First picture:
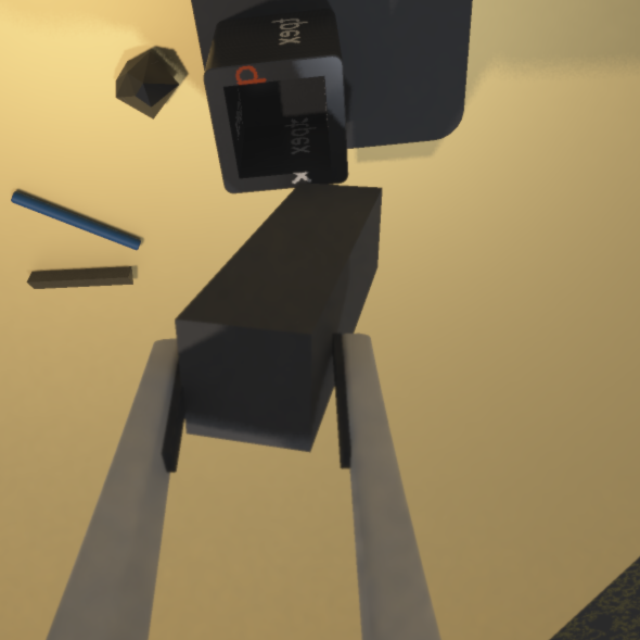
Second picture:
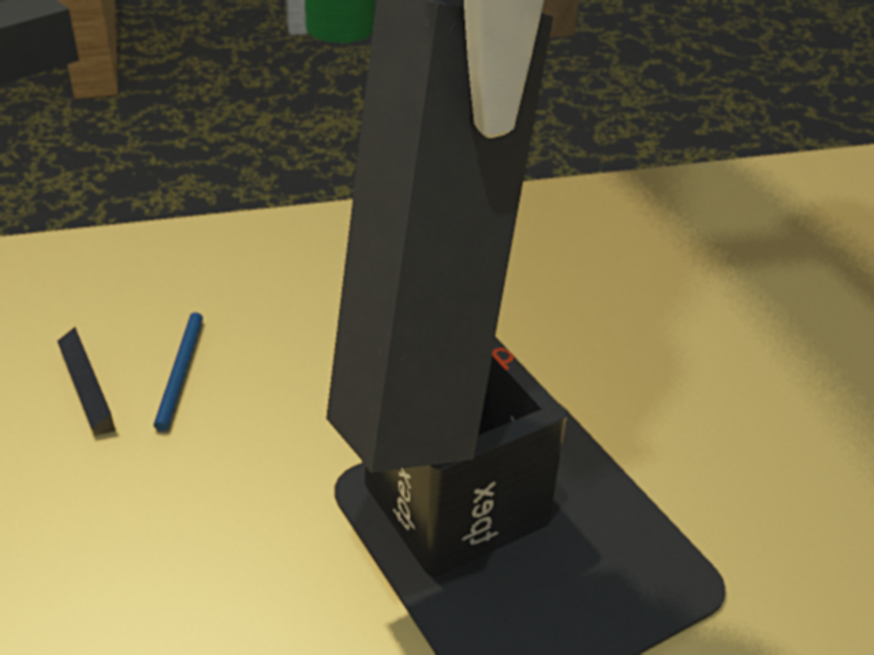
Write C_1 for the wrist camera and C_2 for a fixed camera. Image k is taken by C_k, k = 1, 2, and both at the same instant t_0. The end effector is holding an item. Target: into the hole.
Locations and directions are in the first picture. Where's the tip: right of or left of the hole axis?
Right

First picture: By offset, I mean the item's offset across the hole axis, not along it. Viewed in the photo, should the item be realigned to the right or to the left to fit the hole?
Left

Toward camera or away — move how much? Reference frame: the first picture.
30 mm toward the camera.

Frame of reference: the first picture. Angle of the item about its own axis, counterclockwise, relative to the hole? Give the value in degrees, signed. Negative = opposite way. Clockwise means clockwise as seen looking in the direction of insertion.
-4

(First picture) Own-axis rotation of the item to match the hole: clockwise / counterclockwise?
Counterclockwise

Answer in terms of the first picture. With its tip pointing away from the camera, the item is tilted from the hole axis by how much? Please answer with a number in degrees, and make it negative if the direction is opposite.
15

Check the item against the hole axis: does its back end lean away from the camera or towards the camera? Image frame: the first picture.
Towards
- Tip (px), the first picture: x=339, y=225
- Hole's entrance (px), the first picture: x=279, y=130
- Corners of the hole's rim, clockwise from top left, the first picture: x=223, y=86, x=324, y=75, x=331, y=169, x=239, y=178
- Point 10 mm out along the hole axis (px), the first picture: x=279, y=144
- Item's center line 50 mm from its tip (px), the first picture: x=307, y=280
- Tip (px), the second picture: x=398, y=438
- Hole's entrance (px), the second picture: x=463, y=393
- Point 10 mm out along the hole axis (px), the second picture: x=464, y=367
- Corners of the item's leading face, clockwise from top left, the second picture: x=325, y=418, x=421, y=409, x=473, y=459, x=371, y=472
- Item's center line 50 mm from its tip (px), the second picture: x=426, y=253
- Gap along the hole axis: 13 mm
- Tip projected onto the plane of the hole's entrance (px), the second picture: x=397, y=472
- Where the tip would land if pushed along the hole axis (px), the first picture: x=337, y=206

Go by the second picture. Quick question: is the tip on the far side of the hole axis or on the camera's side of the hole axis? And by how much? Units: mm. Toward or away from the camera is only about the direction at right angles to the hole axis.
Camera's side, 31 mm
